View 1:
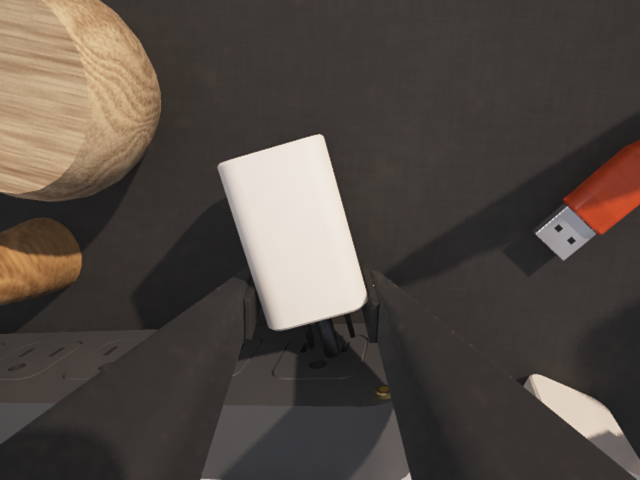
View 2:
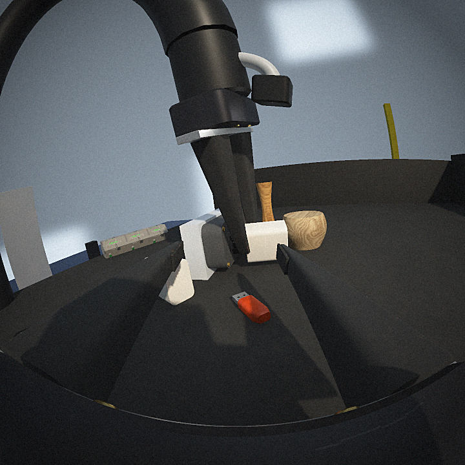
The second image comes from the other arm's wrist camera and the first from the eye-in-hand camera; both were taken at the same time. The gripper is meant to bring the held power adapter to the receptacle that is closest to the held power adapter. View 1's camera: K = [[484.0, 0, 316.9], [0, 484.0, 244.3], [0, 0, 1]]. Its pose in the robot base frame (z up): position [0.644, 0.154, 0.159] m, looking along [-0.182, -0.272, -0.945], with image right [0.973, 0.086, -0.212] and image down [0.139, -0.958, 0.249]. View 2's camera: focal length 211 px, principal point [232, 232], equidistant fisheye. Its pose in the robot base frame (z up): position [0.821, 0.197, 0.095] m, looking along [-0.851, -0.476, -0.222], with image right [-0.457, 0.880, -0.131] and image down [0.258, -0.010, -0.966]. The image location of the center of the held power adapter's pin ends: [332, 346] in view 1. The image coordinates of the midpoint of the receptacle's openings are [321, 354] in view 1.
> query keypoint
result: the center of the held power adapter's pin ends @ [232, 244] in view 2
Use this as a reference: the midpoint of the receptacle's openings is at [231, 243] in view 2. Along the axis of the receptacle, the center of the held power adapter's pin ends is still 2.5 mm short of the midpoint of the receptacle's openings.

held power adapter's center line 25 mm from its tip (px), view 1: [309, 266]
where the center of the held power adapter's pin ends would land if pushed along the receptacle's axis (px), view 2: [230, 244]
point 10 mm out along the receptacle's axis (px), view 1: [317, 323]
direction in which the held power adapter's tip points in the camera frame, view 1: [0.27, 0.94, 0.18]
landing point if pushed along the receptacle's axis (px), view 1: [333, 354]
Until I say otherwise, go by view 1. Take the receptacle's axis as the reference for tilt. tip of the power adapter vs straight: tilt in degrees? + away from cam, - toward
-3°
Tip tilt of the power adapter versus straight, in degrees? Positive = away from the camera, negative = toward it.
-3°
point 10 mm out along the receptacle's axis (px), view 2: [239, 242]
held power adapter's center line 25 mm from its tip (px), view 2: [255, 242]
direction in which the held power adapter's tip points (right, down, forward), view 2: [-0.99, 0.10, 0.13]
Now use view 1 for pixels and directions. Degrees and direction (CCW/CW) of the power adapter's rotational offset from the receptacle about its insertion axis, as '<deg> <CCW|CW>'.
12 CCW
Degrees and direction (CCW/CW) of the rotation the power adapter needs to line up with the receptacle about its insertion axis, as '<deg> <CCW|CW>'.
12 CW
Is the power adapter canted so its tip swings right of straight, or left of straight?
Right
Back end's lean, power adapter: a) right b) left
b
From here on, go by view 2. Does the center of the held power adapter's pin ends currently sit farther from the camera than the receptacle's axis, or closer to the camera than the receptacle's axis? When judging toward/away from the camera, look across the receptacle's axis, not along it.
closer
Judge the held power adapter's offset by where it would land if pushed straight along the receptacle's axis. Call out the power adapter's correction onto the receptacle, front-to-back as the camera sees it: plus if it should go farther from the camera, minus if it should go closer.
+3.4 mm
